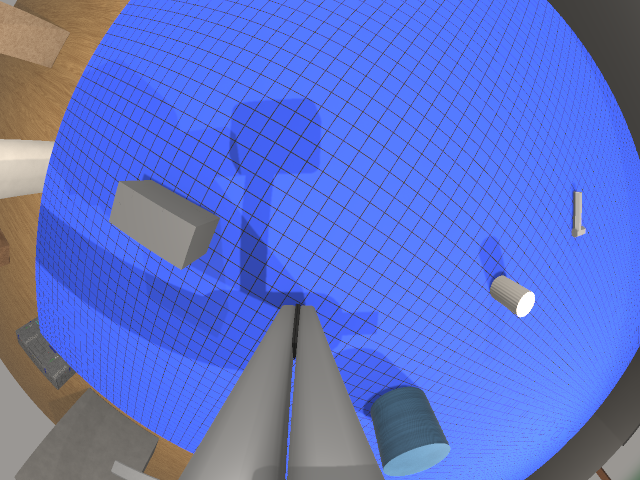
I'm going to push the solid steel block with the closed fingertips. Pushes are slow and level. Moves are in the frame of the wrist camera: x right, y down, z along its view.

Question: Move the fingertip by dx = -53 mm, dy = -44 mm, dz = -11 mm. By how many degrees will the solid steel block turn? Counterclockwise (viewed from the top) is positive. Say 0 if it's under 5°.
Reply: 0
